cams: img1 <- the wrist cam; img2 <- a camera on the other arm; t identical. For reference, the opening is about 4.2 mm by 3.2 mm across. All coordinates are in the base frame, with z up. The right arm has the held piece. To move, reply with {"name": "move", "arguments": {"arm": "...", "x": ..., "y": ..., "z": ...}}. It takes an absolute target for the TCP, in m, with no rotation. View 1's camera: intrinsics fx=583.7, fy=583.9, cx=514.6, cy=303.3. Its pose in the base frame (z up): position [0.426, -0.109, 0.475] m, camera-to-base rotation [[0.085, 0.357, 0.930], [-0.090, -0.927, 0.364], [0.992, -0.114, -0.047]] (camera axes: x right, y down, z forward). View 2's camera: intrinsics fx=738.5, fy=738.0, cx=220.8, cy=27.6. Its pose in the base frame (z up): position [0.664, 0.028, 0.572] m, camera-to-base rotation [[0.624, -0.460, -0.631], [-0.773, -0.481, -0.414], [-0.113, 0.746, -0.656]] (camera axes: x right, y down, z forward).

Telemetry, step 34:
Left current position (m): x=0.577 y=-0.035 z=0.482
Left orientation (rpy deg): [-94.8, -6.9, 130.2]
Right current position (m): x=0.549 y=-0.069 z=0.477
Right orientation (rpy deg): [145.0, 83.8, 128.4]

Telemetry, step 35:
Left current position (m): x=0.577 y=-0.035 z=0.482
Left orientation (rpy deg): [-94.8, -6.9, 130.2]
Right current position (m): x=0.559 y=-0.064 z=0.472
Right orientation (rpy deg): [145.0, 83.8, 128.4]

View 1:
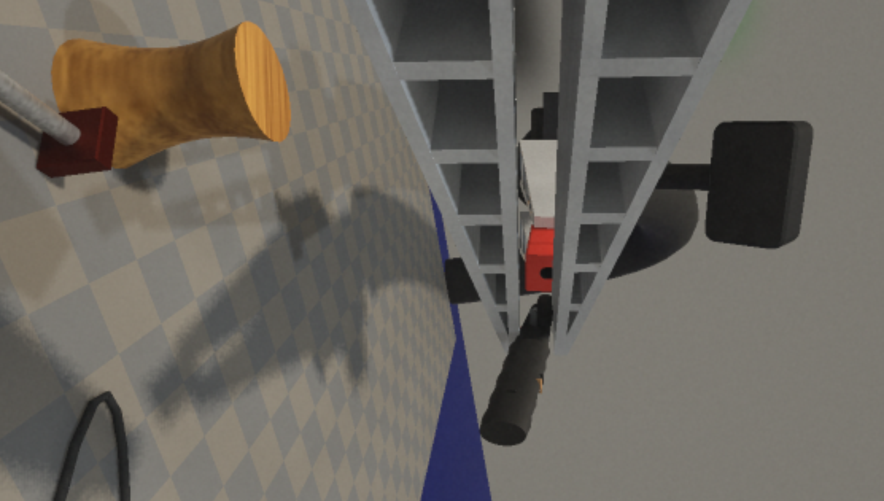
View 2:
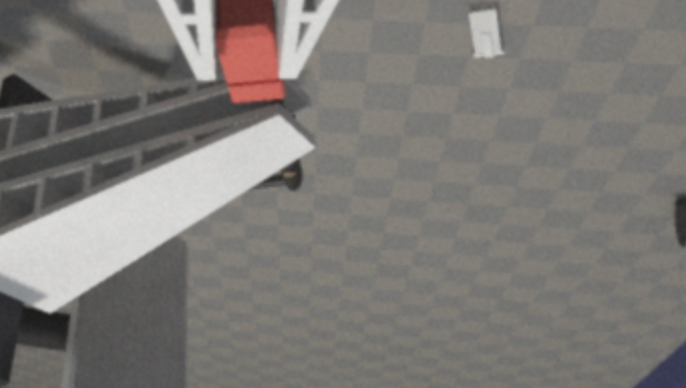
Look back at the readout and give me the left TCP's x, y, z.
x=0.577 y=-0.035 z=0.482
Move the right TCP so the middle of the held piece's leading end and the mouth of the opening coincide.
{"name": "move", "arguments": {"arm": "right", "x": 0.563, "y": -0.055, "z": 0.473}}
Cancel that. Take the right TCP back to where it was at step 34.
{"name": "move", "arguments": {"arm": "right", "x": 0.549, "y": -0.069, "z": 0.477}}
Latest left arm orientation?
[-94.8, -6.9, 130.2]
